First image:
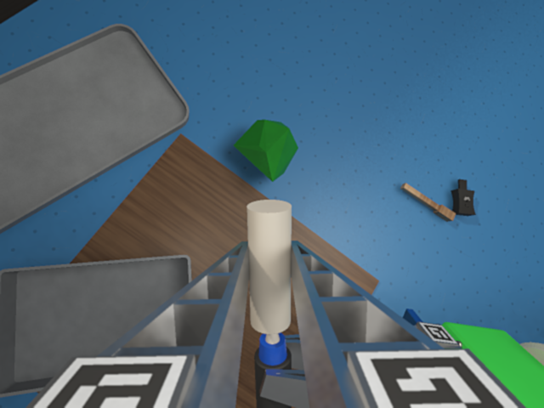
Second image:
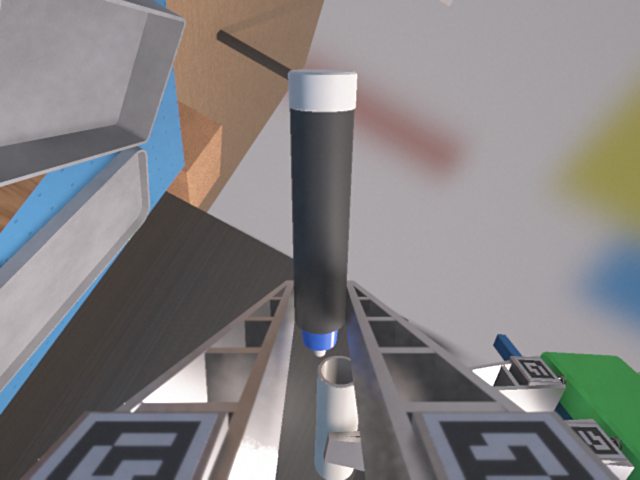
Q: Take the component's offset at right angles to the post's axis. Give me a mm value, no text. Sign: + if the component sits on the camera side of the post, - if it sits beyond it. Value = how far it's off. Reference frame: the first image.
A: 8.0

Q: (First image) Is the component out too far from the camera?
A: No

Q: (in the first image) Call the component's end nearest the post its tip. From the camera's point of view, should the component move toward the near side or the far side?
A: Toward the far side.

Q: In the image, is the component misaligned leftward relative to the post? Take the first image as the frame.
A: Yes
